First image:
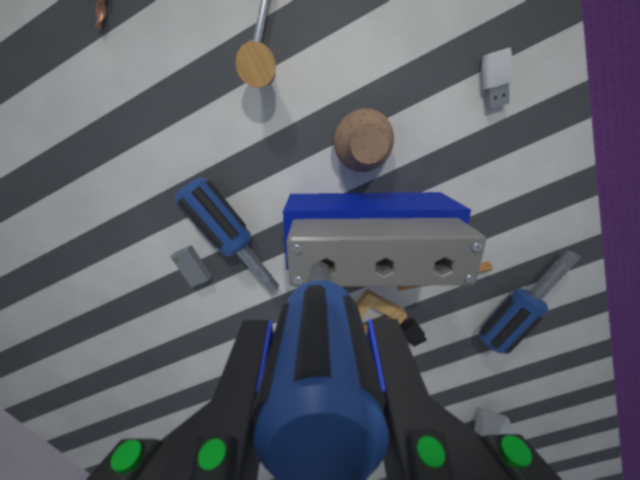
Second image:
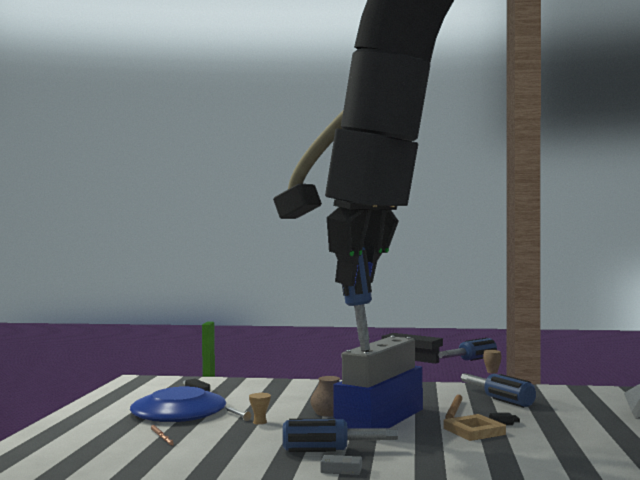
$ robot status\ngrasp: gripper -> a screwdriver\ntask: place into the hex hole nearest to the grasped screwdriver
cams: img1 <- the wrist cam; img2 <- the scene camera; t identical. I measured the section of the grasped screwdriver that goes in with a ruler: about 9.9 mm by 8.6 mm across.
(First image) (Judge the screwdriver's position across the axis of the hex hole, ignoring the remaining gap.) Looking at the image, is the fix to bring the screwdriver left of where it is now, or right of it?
The fix is to bring it right.
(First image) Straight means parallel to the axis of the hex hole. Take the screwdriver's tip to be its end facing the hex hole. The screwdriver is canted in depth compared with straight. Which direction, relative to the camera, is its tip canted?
Away from the camera
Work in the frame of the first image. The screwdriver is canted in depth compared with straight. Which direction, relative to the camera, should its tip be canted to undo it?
Toward the camera
